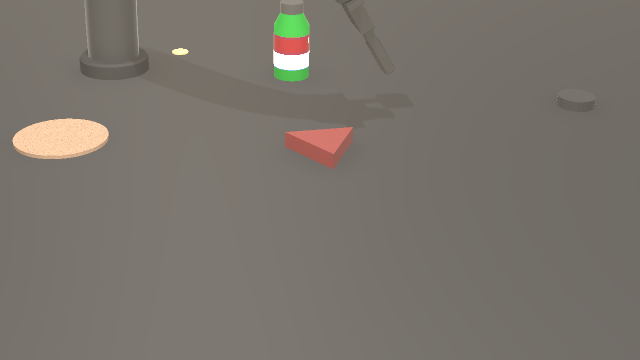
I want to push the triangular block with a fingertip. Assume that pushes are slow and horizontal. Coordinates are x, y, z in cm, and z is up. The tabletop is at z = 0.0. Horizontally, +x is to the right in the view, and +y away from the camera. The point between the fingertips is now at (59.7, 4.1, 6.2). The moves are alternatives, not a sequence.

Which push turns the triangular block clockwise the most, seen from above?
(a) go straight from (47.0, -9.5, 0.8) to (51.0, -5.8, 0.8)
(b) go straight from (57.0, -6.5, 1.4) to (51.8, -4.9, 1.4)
(a)

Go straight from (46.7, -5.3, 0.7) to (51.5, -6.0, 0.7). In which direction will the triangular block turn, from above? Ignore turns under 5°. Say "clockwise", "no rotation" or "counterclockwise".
clockwise

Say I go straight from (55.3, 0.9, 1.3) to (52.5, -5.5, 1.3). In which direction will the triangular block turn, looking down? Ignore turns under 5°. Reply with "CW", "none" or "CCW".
CW

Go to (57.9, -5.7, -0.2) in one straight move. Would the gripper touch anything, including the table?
Yes
